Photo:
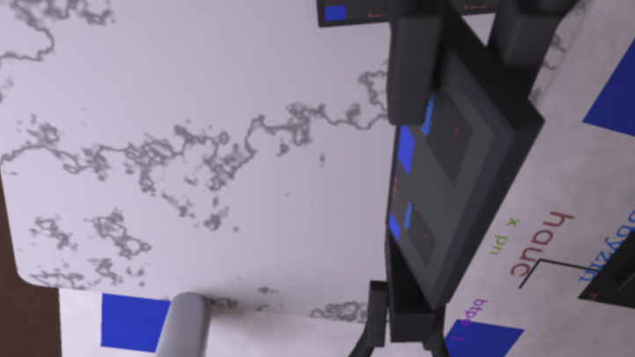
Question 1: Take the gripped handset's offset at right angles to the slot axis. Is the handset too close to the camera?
Yes.
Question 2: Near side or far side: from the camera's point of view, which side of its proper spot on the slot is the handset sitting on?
Near side
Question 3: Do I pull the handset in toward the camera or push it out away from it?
Push it out away from the camera, 6.6 mm.
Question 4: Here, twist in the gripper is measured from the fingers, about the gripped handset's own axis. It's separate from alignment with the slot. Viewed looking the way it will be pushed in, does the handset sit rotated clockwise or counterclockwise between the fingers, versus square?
counterclockwise
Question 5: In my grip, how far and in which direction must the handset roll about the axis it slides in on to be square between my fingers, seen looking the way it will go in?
24° clockwise
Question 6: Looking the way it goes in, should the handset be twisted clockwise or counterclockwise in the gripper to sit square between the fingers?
It should be twisted clockwise in the gripper.
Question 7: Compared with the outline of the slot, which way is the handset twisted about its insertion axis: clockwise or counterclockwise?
It's twisted counterclockwise.
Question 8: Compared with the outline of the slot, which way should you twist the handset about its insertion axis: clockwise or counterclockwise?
Twist it clockwise.
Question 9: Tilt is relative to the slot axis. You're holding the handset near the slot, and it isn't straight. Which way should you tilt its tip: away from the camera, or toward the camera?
toward
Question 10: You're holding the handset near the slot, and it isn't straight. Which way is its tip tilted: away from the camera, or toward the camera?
away
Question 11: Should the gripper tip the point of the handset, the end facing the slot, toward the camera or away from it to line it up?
Toward the camera
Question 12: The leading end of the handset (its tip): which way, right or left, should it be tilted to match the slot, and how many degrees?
Right, 2°
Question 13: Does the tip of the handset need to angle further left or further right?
Further right
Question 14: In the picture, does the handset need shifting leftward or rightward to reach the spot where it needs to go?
It needs shifting leftward.
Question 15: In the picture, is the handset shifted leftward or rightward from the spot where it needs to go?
It's shifted rightward.
